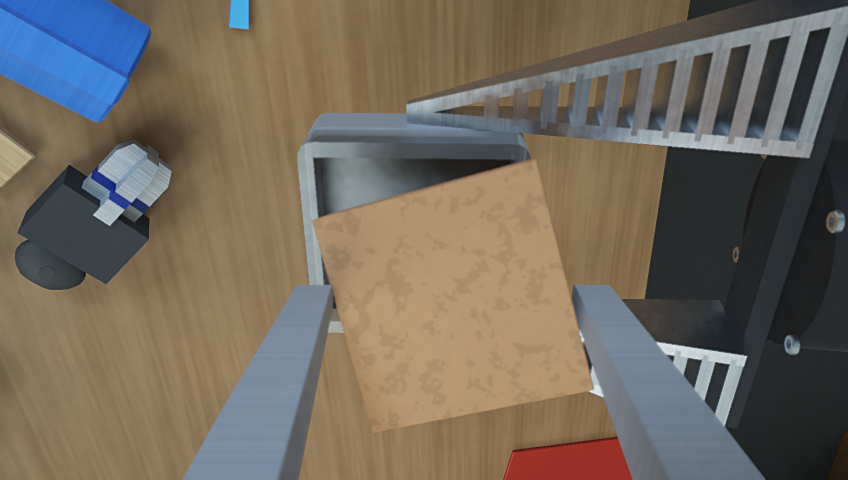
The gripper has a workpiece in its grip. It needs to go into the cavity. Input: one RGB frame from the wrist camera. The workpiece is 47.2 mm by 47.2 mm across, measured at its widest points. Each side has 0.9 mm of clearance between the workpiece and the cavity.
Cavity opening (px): (413, 246)
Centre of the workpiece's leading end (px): (460, 282)
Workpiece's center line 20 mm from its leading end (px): (450, 302)
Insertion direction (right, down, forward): [0.03, -0.48, 0.88]
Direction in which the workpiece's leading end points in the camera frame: [0.17, -0.14, 0.98]
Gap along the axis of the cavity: 17.7 mm
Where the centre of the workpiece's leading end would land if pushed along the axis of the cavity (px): (458, 245)

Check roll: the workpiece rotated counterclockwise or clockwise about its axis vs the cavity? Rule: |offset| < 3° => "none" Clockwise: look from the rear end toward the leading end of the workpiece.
Counterclockwise

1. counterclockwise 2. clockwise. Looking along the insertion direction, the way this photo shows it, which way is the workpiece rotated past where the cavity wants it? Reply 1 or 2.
1

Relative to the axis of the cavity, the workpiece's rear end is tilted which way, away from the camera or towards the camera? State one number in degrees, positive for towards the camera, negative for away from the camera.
20

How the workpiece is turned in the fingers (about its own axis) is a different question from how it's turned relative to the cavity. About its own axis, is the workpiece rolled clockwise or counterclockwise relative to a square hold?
Counterclockwise

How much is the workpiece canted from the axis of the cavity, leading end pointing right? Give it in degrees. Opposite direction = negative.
8

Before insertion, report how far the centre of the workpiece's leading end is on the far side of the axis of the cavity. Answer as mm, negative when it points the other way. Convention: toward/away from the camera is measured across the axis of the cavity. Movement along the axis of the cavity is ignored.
-0.5
